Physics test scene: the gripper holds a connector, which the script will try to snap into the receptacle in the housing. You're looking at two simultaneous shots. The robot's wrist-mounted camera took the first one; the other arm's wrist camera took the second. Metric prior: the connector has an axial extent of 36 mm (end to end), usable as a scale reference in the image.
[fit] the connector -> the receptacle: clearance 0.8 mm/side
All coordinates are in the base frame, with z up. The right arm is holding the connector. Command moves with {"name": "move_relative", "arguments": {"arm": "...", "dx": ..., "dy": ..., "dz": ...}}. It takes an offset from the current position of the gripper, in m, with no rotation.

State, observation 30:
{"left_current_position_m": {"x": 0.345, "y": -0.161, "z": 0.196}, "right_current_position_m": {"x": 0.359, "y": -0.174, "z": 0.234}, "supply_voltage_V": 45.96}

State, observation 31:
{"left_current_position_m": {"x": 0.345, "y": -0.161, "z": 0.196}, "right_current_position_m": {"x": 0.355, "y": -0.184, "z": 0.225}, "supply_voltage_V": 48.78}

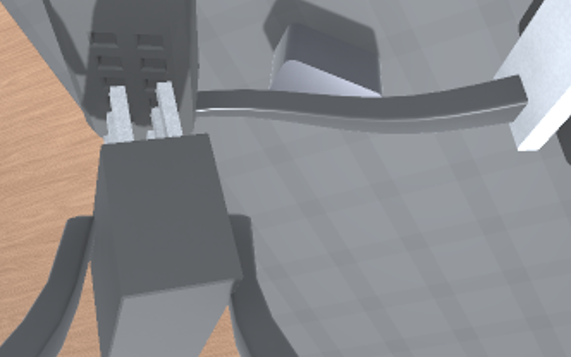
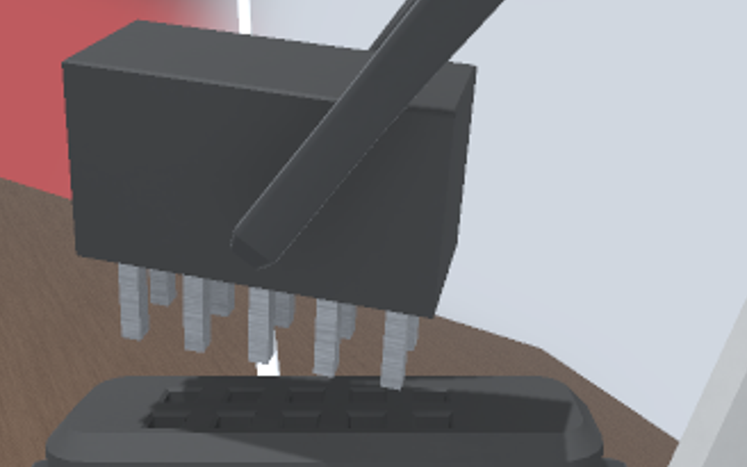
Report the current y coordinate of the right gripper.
-0.184
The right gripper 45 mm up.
{"name": "move_relative", "arguments": {"arm": "right", "dx": 0.000, "dy": 0.000, "dz": 0.045}}
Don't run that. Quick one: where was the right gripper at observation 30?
{"x": 0.359, "y": -0.174, "z": 0.234}
